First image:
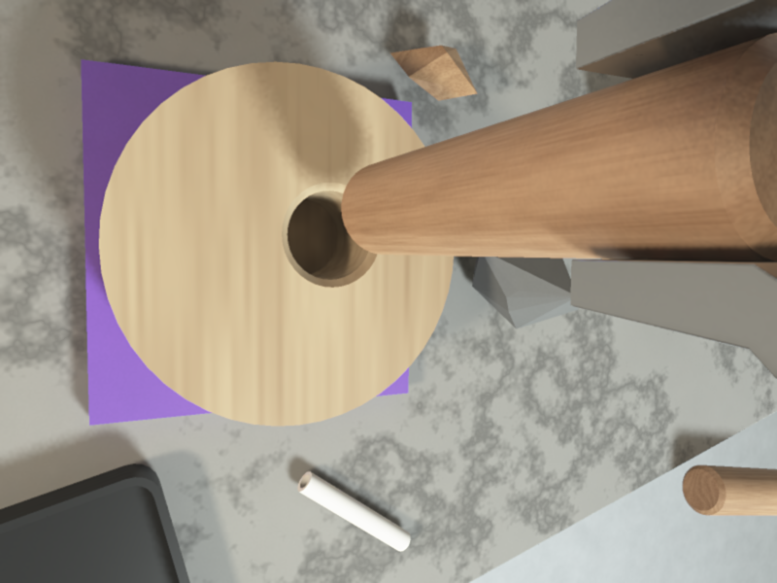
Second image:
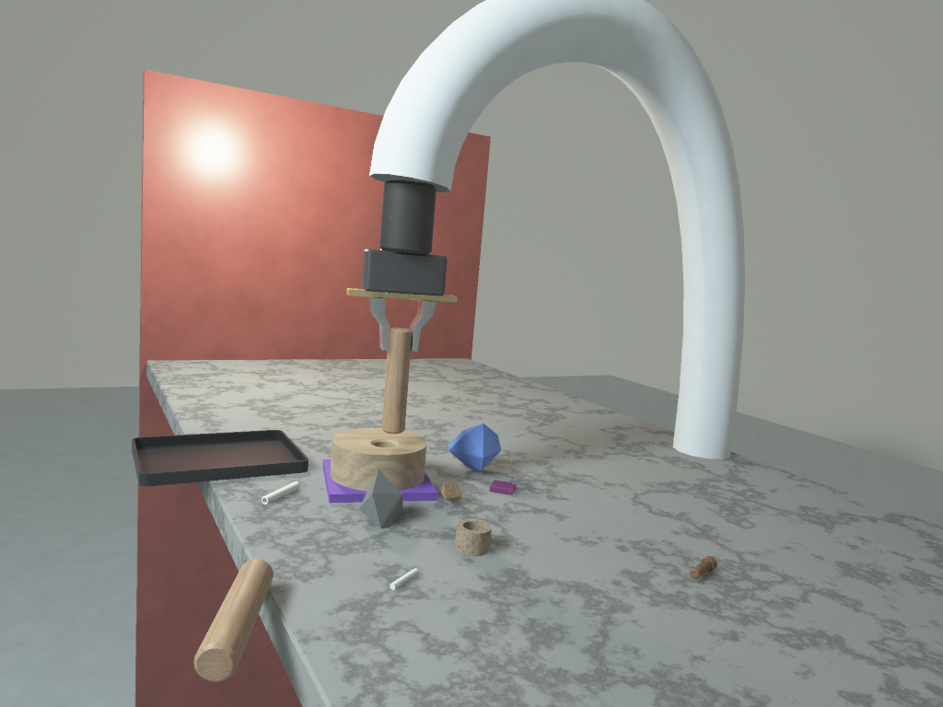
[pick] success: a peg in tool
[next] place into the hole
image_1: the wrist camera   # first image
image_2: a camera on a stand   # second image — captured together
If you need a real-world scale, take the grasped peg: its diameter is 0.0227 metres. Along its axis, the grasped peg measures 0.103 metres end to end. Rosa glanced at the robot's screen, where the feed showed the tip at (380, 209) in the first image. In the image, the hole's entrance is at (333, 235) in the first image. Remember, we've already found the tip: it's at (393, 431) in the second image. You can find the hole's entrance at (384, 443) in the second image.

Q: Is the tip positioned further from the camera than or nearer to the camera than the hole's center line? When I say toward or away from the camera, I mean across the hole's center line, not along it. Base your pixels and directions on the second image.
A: Nearer
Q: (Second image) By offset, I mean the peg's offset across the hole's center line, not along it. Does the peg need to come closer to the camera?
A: No.
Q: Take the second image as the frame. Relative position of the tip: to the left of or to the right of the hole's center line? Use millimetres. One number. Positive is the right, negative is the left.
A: 8
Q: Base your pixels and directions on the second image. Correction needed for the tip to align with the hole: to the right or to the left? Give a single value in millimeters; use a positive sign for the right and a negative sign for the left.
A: -8
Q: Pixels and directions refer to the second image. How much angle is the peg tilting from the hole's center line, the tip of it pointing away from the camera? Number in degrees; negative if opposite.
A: 0
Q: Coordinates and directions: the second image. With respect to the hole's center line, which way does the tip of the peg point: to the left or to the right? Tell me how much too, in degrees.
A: 0°
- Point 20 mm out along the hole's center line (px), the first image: (361, 233)
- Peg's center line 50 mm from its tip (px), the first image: (496, 192)
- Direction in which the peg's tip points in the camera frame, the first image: [-0.42, -0.06, 0.90]
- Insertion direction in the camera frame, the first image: [-0.42, -0.06, 0.90]
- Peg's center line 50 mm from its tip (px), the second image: (396, 381)
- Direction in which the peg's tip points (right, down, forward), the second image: [-0.09, 0.99, 0.15]
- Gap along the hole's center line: 15 mm
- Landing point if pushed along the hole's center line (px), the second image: (392, 445)
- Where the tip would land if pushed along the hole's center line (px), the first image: (358, 212)
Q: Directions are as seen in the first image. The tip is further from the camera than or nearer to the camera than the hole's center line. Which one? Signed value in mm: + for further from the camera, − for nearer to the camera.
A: 8
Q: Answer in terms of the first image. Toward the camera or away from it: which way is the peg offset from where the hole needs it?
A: Away
